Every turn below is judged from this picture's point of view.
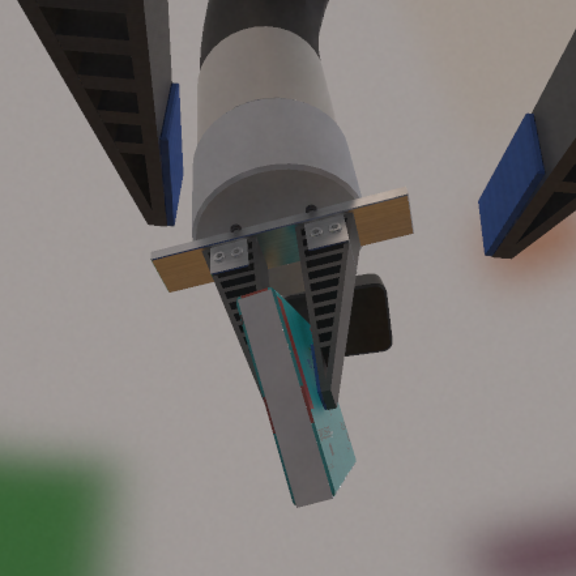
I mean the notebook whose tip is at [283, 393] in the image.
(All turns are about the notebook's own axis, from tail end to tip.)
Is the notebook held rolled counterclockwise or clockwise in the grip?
counterclockwise
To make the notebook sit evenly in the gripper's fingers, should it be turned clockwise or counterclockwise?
clockwise
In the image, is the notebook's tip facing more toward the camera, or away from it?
toward
